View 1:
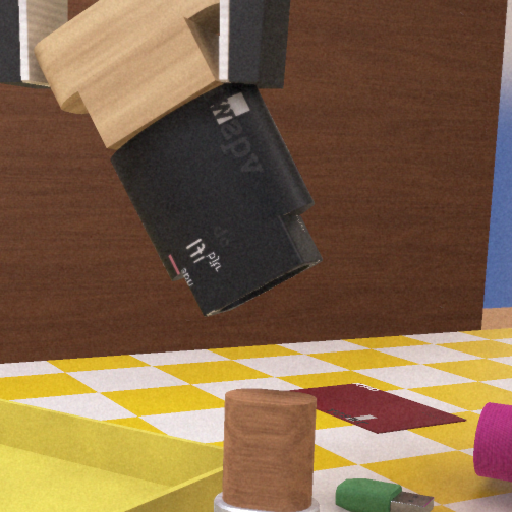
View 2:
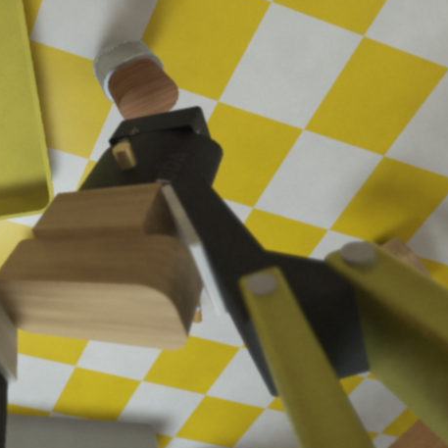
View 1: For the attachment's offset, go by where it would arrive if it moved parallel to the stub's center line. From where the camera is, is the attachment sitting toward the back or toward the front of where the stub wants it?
front
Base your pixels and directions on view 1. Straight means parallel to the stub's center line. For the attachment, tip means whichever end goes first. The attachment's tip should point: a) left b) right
a
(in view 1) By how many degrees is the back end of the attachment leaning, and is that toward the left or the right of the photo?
29°, toward the left.
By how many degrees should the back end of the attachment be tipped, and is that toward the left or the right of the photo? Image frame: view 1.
29°, toward the right.
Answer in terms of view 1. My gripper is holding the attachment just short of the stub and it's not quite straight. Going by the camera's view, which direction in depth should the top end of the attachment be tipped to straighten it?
Toward the camera
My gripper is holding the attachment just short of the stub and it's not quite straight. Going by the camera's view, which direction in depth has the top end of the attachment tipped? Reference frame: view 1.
Away from the camera
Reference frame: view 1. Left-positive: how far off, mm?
2.5 mm
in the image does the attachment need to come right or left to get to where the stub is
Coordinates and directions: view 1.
right
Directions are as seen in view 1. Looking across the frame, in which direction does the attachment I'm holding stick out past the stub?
To the left.
